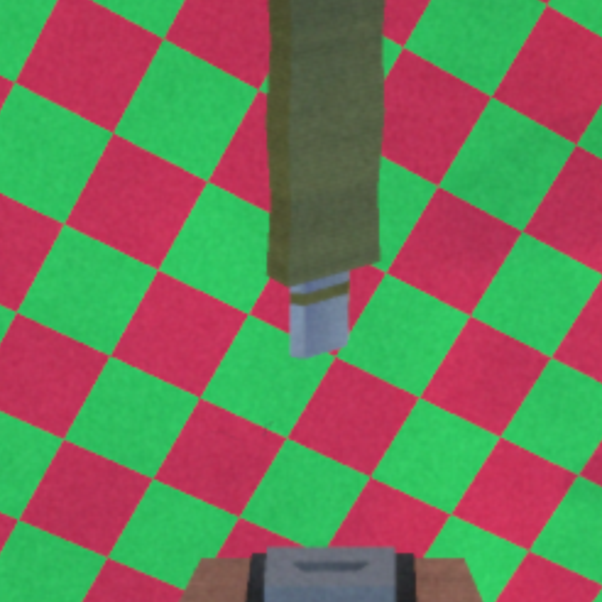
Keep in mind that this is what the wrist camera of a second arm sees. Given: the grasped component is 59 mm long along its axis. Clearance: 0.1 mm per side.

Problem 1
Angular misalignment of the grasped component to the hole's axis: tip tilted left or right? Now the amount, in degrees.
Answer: 1° left

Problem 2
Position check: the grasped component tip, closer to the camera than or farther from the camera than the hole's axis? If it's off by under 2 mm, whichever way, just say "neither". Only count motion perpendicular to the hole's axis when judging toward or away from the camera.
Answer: farther

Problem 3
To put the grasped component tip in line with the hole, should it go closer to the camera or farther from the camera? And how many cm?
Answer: 1.12 cm closer

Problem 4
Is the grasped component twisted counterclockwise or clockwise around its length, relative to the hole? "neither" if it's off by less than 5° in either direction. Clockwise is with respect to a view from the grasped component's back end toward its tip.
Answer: counterclockwise

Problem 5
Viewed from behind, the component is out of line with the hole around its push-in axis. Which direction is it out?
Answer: Counterclockwise

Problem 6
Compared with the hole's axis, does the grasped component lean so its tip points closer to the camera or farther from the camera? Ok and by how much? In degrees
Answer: 1° closer

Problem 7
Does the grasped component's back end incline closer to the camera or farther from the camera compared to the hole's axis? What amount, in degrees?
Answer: 1° farther

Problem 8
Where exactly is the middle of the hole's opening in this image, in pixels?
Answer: x=330, y=566

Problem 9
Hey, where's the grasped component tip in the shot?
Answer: x=322, y=350

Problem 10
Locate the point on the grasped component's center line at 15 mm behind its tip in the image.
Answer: x=325, y=164

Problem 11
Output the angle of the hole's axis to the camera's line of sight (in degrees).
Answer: 55

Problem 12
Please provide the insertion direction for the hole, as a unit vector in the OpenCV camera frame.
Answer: [0.00, 0.87, 0.49]

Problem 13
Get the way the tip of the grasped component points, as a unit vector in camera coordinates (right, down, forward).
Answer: [-0.02, 0.89, 0.46]

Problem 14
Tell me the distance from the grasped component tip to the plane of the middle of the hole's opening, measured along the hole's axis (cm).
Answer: 1.22

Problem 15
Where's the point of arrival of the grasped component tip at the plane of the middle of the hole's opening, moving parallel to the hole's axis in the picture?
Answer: x=324, y=486

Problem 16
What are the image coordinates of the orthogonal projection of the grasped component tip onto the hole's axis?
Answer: x=328, y=423

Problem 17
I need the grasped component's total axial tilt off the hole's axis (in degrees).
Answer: 2
